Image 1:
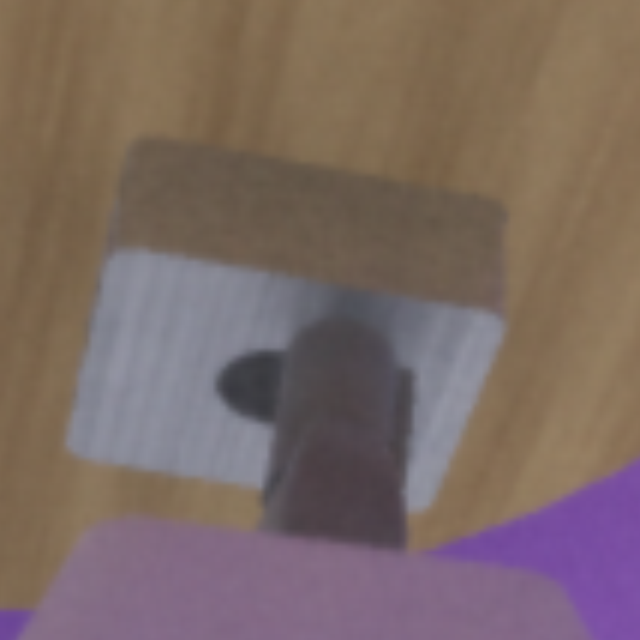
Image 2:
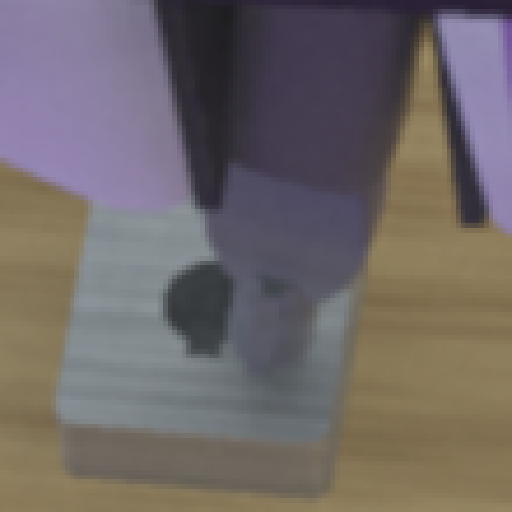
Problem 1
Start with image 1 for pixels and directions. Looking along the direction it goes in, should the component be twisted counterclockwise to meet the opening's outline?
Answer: Yes.
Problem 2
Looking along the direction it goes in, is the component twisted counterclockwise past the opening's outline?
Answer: No.
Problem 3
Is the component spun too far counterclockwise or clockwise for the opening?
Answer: Clockwise
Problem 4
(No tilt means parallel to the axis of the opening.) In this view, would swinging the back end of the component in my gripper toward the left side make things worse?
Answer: Yes
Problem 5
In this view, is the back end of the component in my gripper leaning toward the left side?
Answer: Yes
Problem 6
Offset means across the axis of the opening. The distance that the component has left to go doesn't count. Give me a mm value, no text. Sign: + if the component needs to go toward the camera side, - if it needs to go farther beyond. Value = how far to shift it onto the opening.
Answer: -3.3
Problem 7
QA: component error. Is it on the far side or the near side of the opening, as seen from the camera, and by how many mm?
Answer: Near side, 3.3 mm
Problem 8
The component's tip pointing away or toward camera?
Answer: away
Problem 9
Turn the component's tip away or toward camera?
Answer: toward
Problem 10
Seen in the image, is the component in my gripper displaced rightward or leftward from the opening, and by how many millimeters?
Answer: Rightward, 2.6 mm
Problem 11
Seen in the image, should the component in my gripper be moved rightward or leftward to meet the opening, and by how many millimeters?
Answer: Leftward, 2.6 mm
